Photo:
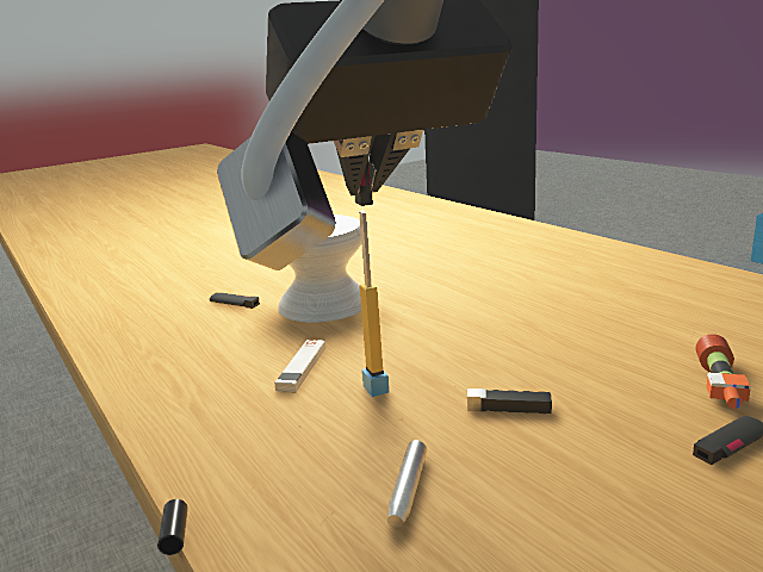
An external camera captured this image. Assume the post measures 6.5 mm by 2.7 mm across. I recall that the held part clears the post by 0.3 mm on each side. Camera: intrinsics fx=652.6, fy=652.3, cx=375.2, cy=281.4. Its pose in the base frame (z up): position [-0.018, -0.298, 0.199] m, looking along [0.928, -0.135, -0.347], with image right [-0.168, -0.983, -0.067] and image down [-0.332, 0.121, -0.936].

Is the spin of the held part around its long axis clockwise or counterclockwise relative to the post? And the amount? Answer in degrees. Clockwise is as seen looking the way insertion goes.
Hard to tell from this view: somewhere between 13° clockwise and 18° counterclockwise. A closer look or another angle would help.

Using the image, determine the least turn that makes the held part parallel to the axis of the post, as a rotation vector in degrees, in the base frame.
[0, 0, 0]

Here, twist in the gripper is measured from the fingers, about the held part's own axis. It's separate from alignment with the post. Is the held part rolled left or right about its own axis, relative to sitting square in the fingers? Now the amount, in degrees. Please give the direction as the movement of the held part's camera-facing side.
Can't tell exactly from this view: somewhere between 11° left and 20° right. A closer look or another angle would help.

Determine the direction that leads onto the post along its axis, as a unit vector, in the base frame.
[0.00, 0.00, -1.00]

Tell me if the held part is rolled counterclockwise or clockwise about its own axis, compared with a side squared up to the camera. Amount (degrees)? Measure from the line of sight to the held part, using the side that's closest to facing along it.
Can't tell exactly from this view: probably between 4° clockwise and 27° counterclockwise. A closer look or another angle would help.

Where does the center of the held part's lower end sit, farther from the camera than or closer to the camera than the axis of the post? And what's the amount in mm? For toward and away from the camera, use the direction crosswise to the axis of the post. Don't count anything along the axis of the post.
Hard to tell from this view: somewhere between 14 mm closer and 0 mm. A closer look or another angle would help.

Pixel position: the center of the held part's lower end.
[364, 203]

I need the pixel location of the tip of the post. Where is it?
[362, 211]

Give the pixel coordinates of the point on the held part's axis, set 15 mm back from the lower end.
[362, 181]

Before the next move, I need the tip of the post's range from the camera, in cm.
43.6 cm

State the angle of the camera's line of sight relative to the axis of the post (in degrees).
76°

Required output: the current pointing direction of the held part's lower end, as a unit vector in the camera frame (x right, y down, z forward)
[0.06, 0.94, 0.34]

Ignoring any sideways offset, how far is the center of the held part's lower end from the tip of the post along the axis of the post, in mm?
6 mm

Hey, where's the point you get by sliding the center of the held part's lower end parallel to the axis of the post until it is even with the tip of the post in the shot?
[364, 213]

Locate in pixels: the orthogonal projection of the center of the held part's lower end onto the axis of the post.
[361, 202]
